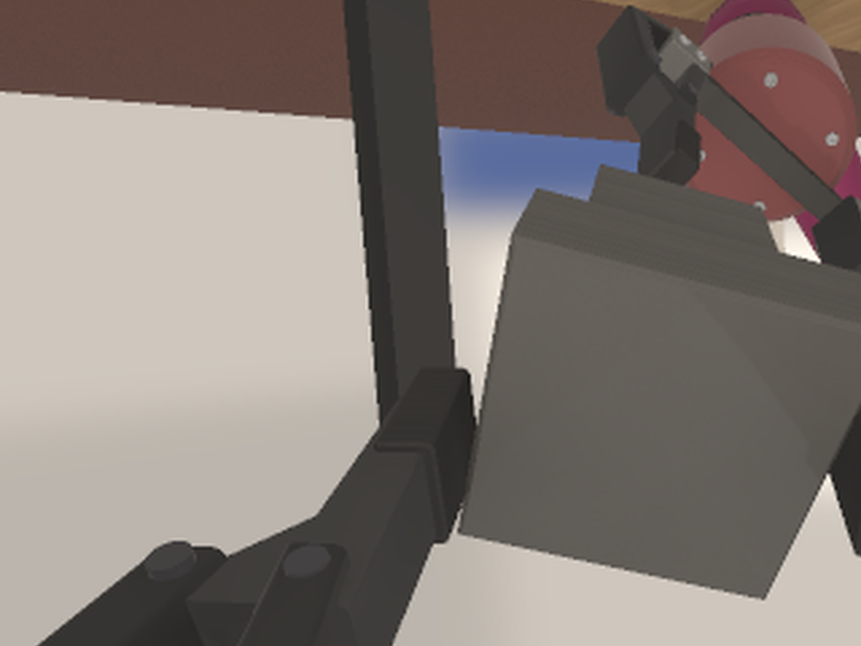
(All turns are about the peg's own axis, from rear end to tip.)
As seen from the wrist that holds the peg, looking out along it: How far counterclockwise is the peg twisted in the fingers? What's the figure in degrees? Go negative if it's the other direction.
-14
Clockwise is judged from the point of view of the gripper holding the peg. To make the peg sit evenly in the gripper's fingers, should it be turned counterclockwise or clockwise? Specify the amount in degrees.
Counterclockwise, 14 deg
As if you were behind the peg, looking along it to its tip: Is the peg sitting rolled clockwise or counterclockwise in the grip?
Clockwise
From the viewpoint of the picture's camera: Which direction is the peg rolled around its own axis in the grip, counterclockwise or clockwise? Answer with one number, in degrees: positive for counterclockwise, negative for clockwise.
-14
